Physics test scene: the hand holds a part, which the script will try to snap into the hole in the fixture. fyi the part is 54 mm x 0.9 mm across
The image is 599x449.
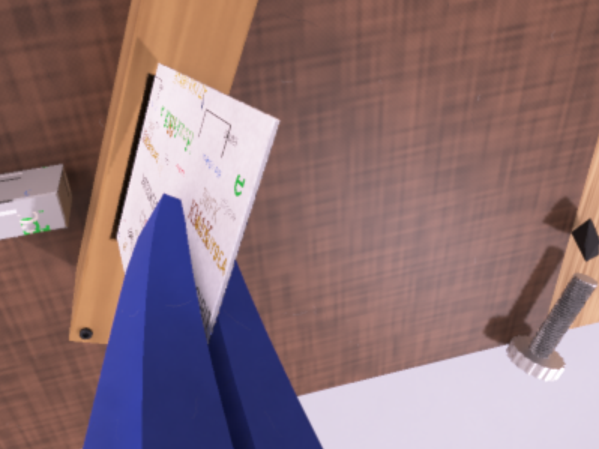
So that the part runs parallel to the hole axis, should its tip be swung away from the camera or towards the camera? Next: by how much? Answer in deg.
7° towards
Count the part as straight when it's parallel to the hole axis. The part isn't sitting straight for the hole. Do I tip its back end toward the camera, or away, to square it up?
Away
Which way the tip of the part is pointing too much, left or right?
It points too much to the left.
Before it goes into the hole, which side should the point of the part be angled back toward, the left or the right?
It should be angled back toward the right.
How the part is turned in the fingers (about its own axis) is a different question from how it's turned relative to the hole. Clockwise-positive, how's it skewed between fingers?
-10°
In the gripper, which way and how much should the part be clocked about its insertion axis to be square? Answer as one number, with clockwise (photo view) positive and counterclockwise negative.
10°
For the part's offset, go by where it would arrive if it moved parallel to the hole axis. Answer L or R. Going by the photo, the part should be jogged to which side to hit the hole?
L
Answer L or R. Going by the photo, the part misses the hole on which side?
R
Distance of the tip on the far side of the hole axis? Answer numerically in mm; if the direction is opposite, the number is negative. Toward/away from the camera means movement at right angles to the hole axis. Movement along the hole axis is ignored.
-4.9
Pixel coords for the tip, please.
(138, 154)
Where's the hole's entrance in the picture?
(132, 164)
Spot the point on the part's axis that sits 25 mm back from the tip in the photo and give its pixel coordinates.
(150, 179)
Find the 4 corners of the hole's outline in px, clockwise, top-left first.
(148, 73), (159, 76), (119, 240), (109, 239)
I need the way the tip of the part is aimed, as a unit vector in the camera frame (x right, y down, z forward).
[-0.25, -0.35, 0.90]
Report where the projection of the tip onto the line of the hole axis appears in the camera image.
(133, 170)
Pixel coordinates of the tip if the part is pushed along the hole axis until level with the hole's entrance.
(137, 148)
